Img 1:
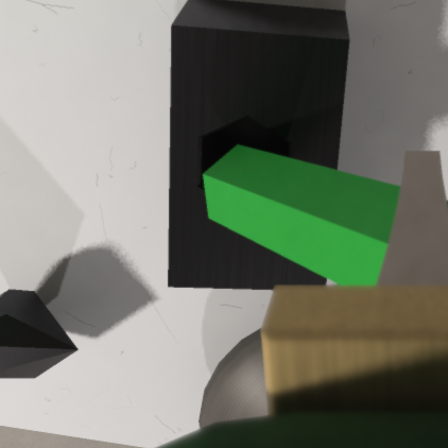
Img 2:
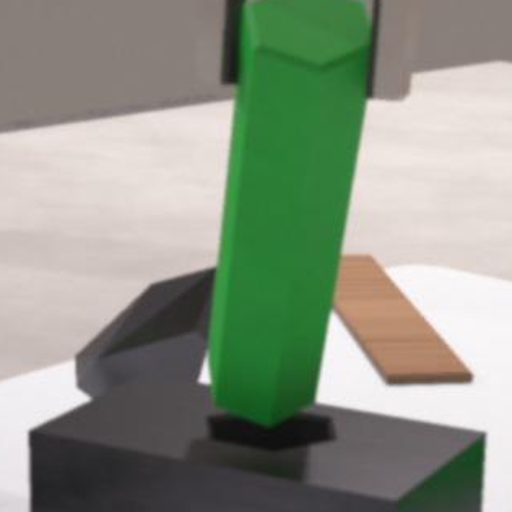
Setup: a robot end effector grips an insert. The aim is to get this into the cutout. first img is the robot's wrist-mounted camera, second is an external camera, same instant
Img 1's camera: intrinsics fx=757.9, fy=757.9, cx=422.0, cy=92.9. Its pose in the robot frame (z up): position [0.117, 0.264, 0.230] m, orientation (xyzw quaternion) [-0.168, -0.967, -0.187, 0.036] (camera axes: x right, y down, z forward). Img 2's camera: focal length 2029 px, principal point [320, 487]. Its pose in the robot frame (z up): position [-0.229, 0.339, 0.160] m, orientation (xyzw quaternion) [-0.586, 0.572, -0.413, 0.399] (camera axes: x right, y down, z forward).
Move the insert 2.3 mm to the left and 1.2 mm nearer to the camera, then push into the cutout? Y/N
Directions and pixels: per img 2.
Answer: No. That move goes the wrong way. Tilt the insert's rear end 4.5 deg to the left and 31.7 deg further from the camera, pivoting on its tip. Twist it 7.1 deg clockwise, as seen from its rear end. Move the insert 2.3 mm to the right and 1.2 mm nearer to the camera. Then push it straight in.
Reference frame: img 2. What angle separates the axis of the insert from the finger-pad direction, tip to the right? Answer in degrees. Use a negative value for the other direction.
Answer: -13.8
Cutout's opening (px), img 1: [244, 164]
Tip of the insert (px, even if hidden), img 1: [241, 187]
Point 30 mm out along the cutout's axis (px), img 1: [234, 216]
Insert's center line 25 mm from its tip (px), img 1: [279, 201]
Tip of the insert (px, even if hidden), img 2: [260, 384]
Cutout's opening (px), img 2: [271, 428]
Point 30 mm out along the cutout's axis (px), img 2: [274, 287]
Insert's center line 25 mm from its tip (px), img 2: [272, 301]
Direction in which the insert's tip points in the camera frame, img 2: [-0.11, 0.62, 0.78]
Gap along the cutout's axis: 9.0 mm
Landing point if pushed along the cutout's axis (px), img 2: [260, 426]
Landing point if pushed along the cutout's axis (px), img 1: [244, 172]
